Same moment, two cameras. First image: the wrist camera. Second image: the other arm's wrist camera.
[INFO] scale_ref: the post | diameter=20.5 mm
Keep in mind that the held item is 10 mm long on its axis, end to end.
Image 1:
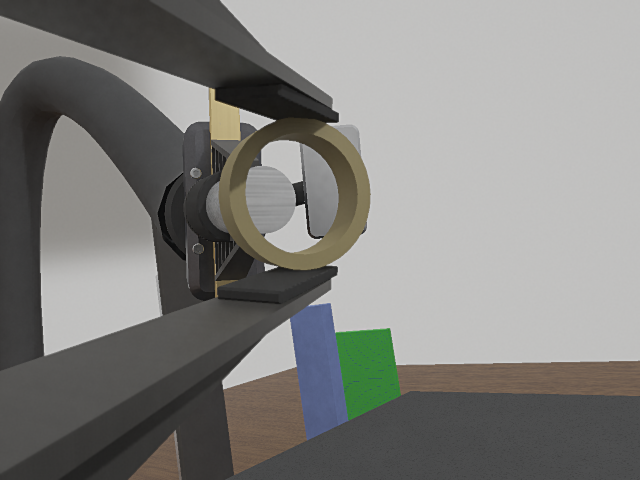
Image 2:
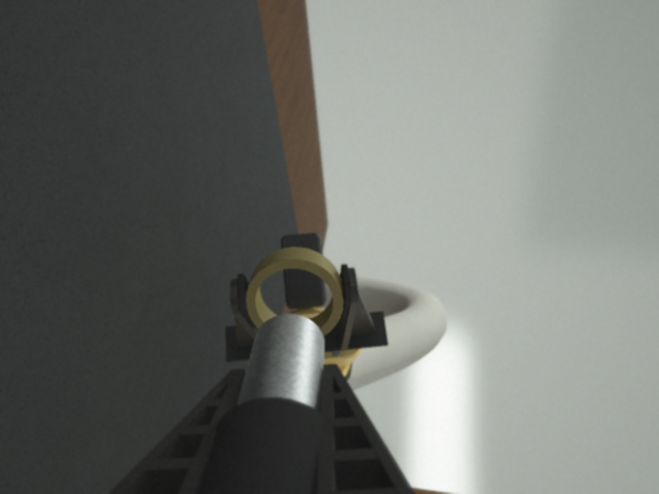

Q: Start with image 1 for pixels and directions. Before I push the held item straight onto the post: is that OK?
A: Not yet. Move the held item 3 mm away from the camera. Then slide it straight on.
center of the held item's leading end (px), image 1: (288, 196)
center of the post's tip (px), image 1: (264, 199)
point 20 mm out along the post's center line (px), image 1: (287, 195)
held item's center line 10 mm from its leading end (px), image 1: (303, 193)
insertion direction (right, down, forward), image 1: [-0.41, -0.01, 0.91]
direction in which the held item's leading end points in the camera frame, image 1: [-0.41, -0.01, 0.91]
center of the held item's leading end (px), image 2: (294, 303)
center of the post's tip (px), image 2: (289, 343)
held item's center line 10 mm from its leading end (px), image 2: (296, 290)
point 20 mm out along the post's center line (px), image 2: (294, 308)
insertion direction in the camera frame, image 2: [0.00, 0.39, -0.92]
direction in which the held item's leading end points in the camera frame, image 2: [0.00, 0.39, -0.92]
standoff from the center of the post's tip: 28 mm
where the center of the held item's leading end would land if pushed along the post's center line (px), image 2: (287, 352)
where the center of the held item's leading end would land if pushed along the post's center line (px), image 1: (254, 203)
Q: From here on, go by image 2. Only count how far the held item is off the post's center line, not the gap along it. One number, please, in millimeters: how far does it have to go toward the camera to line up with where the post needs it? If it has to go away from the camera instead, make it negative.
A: +3 mm
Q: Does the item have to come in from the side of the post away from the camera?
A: Yes
